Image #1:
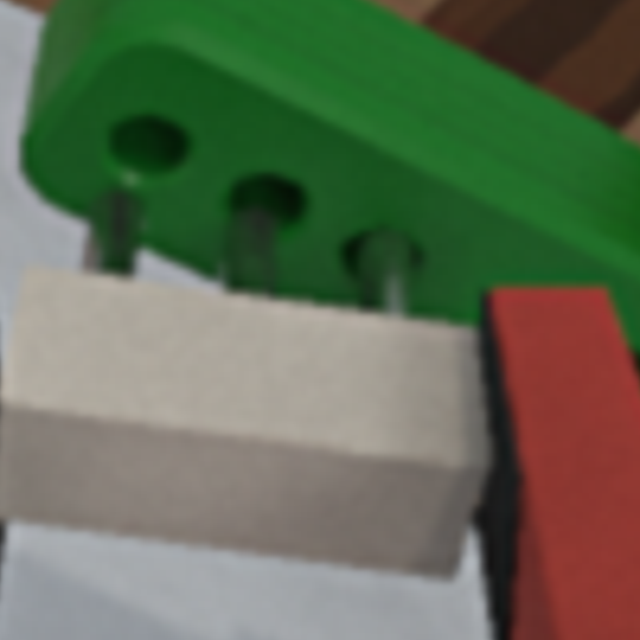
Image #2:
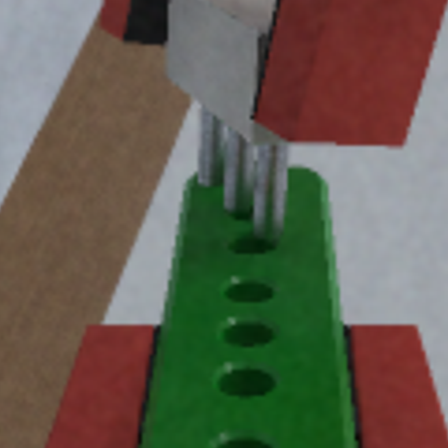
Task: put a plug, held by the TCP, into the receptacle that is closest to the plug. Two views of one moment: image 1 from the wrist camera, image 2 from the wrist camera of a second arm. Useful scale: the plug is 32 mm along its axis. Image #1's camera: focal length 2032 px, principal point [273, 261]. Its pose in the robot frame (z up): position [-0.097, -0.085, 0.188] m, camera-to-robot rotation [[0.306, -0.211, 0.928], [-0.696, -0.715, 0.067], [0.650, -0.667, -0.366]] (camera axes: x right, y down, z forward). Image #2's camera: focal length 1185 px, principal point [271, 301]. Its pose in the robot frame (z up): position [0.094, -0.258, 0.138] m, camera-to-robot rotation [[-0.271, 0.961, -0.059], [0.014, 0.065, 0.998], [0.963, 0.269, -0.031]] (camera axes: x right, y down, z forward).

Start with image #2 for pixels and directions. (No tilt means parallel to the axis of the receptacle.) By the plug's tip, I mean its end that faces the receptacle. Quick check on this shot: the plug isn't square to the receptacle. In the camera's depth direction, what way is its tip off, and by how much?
Toward the camera, 3°

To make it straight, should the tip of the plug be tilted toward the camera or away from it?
The tip should be tilted 3° away from the camera.

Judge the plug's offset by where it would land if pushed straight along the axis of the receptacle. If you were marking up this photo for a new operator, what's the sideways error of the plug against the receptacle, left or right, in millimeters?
Left, 2.3 mm

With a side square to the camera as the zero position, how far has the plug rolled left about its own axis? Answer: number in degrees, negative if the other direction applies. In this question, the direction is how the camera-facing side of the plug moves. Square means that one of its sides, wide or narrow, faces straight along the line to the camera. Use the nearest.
-23

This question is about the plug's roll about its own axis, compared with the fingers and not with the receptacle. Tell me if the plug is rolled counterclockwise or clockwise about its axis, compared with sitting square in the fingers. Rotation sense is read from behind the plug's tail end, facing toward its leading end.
Clockwise

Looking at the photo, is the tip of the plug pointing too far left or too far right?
It's pointing too far left.

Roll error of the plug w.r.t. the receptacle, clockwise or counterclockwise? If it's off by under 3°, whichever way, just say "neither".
Counterclockwise

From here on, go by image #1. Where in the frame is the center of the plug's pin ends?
[252, 230]

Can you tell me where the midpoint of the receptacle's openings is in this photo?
[266, 208]

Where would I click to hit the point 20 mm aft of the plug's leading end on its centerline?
[241, 383]

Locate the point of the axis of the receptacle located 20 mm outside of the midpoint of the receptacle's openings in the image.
[258, 376]

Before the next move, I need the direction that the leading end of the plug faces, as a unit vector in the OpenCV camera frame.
[0.04, -0.63, 0.77]

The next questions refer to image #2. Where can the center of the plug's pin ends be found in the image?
[237, 206]

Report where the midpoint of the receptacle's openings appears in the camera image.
[252, 210]

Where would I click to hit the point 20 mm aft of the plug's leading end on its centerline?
[245, 84]

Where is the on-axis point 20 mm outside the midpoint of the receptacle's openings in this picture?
[251, 90]

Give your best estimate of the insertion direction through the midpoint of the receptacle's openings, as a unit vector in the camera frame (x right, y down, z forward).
[0.00, 0.88, 0.47]

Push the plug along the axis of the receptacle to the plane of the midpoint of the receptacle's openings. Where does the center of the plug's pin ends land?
[237, 210]

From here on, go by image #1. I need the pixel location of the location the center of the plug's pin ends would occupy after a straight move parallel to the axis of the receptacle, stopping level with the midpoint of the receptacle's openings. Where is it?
[252, 224]

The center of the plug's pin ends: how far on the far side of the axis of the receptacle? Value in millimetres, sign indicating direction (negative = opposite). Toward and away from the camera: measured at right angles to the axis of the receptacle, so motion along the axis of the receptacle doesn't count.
2.0

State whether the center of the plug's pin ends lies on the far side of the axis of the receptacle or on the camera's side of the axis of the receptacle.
Far side
